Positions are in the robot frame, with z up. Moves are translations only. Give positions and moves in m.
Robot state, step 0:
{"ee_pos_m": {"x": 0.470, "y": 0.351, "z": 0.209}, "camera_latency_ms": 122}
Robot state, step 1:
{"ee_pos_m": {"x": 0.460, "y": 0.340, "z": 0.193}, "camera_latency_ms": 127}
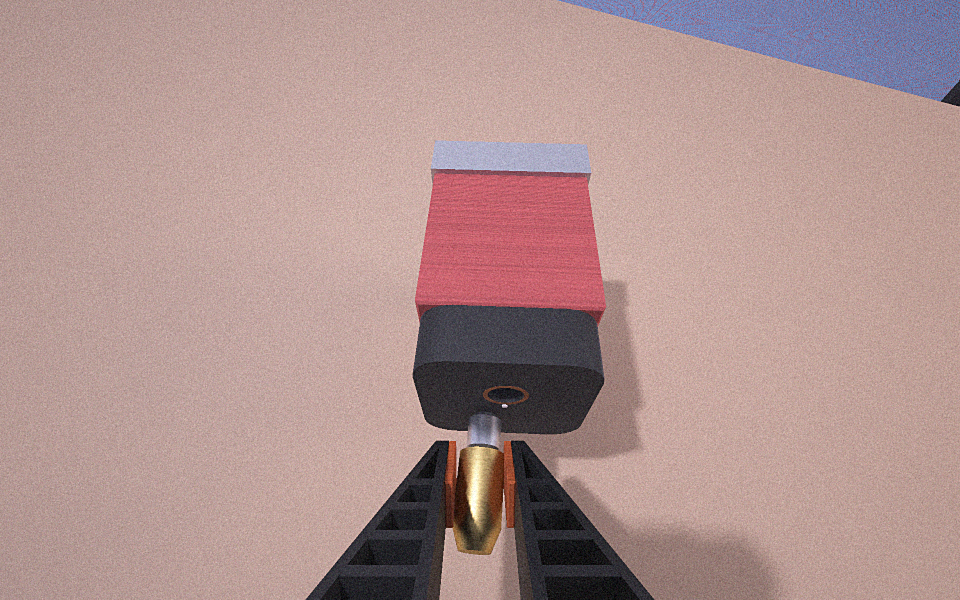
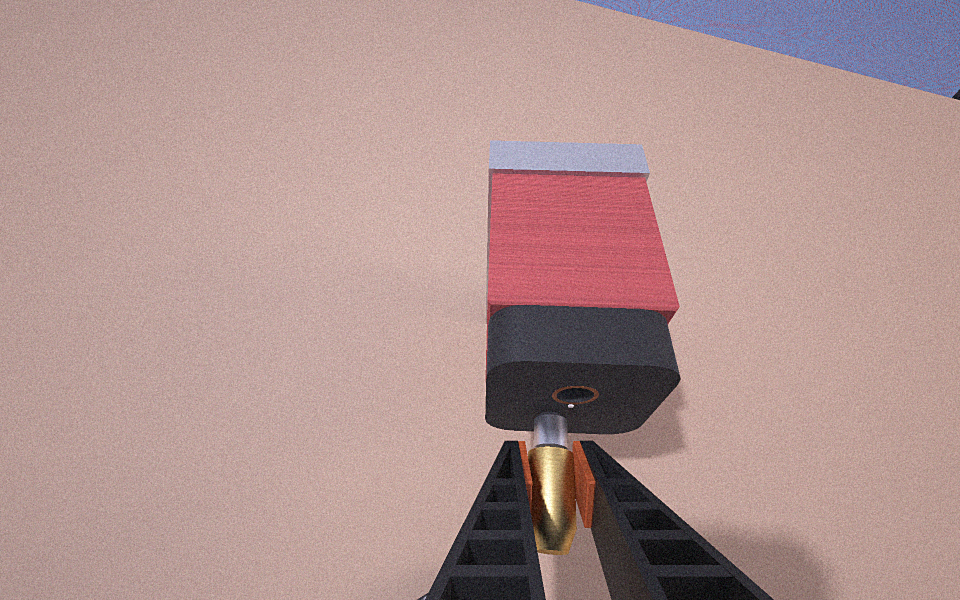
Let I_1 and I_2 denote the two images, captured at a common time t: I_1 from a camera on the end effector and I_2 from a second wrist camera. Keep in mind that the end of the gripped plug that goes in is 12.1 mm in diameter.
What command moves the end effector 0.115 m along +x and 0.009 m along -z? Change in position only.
{"x": 0.115, "y": 0.000, "z": -0.009}
